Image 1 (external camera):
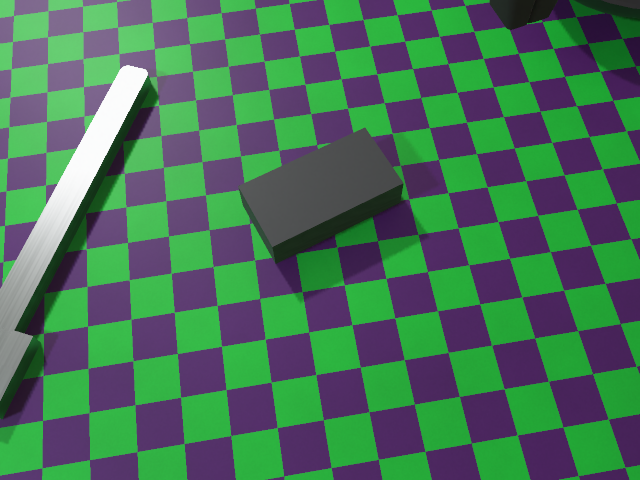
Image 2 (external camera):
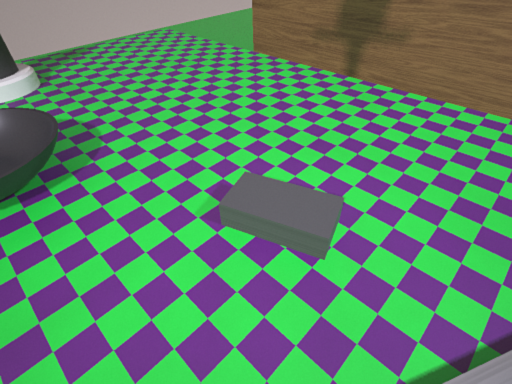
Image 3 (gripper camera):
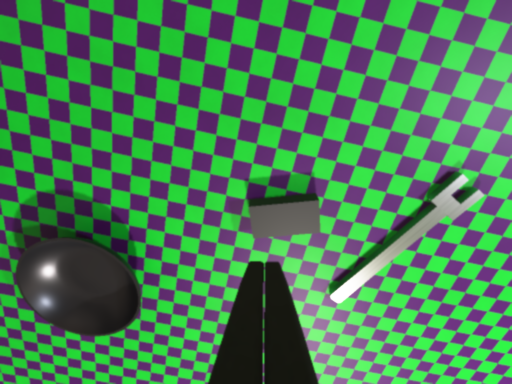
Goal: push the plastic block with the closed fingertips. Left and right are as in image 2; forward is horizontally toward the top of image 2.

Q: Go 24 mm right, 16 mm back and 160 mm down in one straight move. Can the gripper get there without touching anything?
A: Yes
